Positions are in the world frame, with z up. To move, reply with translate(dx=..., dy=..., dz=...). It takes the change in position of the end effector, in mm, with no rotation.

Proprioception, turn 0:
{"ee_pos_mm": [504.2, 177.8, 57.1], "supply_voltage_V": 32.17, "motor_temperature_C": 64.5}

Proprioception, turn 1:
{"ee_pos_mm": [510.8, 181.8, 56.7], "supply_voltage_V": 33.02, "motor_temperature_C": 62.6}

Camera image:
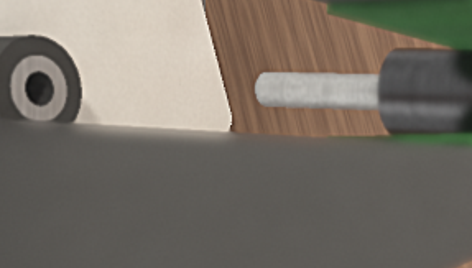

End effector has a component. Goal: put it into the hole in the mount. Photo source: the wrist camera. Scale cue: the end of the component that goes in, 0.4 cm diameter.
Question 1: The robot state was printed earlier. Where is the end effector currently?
[510.8, 181.8, 56.7]

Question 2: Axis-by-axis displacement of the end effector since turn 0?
[6.6, 4.0, -0.4]
